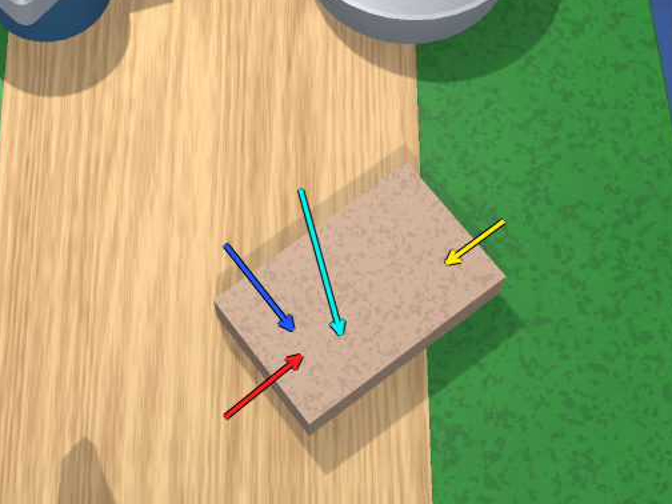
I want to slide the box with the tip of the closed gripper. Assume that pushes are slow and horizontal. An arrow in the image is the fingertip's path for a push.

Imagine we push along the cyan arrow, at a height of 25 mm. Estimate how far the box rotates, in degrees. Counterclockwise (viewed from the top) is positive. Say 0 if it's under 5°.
31
